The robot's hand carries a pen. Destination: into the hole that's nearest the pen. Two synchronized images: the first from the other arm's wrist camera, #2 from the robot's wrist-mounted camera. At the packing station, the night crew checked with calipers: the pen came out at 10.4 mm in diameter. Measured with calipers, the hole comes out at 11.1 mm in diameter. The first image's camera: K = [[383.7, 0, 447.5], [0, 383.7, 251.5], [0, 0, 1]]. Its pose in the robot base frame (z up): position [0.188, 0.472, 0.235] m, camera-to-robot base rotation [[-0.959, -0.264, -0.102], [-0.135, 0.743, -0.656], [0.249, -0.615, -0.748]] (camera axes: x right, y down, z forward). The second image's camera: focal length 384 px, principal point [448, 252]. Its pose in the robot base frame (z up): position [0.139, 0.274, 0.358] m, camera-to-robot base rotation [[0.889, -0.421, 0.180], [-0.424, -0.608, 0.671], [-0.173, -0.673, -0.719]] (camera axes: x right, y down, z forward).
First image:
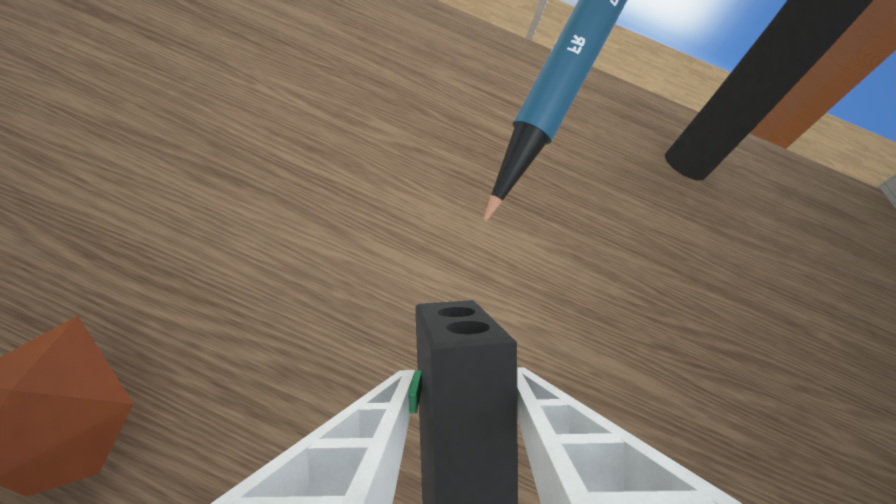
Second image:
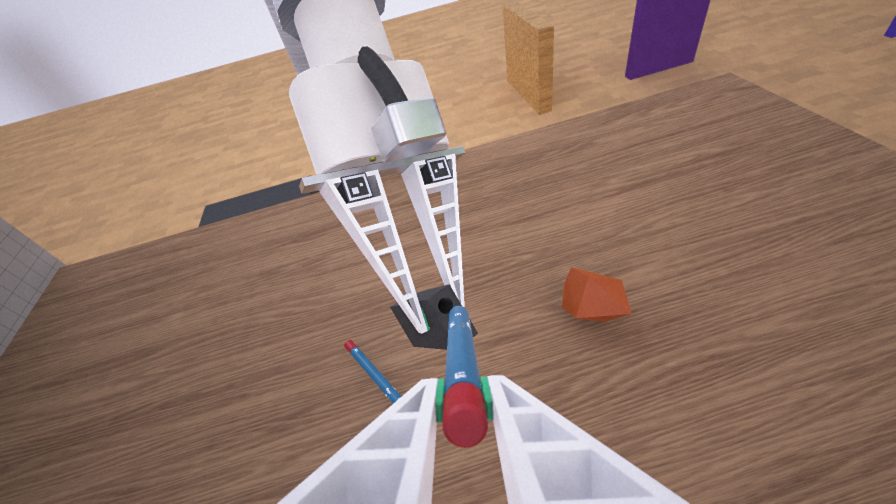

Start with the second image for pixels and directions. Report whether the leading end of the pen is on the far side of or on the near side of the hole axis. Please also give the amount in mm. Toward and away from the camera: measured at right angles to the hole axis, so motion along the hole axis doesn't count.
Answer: near side, 4.4 mm
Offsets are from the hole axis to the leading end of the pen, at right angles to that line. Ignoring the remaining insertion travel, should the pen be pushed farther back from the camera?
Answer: Yes.
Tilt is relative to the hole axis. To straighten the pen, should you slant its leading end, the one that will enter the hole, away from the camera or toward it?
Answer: toward
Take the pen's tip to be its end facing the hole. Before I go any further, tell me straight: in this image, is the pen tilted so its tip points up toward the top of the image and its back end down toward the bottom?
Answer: Yes
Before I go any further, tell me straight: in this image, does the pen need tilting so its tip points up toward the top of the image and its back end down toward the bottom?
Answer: No
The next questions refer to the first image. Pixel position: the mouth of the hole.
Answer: [468, 327]
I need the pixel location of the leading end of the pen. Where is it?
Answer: [485, 219]
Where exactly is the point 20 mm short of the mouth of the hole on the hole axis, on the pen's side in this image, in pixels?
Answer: [466, 247]
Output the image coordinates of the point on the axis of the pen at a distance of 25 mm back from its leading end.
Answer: [534, 128]
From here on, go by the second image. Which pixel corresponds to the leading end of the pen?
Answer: [458, 306]
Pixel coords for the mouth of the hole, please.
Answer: [445, 305]
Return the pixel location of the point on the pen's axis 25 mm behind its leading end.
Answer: [459, 315]
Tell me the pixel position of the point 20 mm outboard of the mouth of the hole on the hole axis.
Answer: [459, 303]
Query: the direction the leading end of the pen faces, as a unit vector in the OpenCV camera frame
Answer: [0.02, -0.05, 1.00]
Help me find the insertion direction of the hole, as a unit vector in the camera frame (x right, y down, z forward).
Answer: [-0.43, 0.19, 0.88]
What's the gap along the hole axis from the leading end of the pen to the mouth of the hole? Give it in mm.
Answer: 26.7 mm
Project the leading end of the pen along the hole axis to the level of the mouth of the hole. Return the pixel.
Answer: [440, 309]
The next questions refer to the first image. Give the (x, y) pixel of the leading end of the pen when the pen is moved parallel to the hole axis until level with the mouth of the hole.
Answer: [486, 326]
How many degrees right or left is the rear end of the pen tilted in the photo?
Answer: 29° right.
